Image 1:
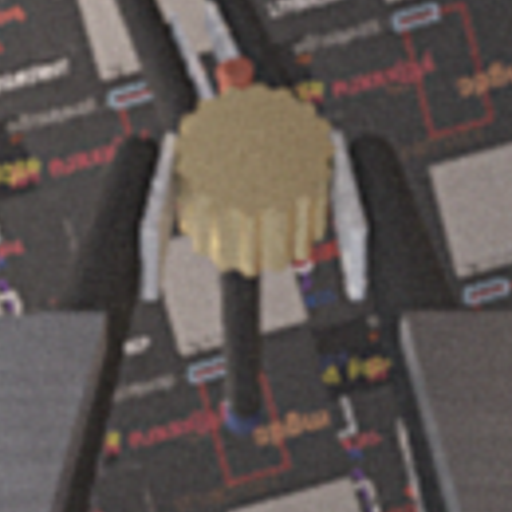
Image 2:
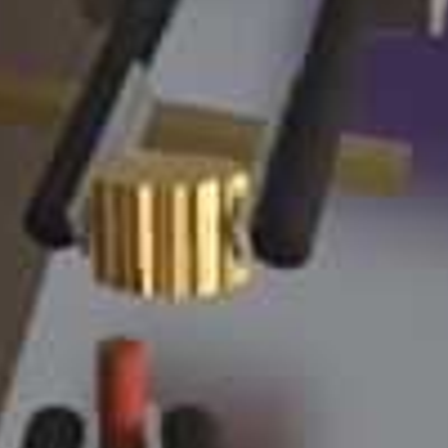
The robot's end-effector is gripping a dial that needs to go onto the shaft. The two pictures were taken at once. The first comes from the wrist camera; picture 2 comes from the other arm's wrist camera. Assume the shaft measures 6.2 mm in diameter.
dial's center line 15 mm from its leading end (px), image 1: (254, 151)
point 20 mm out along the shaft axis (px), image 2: (114, 194)
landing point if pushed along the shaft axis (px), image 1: (254, 208)
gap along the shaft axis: 0.1 mm
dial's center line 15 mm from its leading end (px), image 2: (168, 177)
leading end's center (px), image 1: (254, 208)
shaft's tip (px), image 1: (235, 67)
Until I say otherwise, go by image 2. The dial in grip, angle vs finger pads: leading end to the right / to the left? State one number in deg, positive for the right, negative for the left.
0
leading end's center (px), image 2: (169, 272)
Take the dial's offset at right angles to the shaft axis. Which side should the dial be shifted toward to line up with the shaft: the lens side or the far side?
the lens side
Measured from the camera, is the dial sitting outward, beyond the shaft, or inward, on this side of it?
Outward
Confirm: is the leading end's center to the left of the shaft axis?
no
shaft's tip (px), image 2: (118, 344)
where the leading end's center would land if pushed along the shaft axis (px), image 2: (169, 273)
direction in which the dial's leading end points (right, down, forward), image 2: [0.03, 0.95, 0.30]
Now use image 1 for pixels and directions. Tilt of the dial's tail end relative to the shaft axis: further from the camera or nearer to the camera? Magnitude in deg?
0°
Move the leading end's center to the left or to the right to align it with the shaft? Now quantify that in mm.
left, 2.9 mm
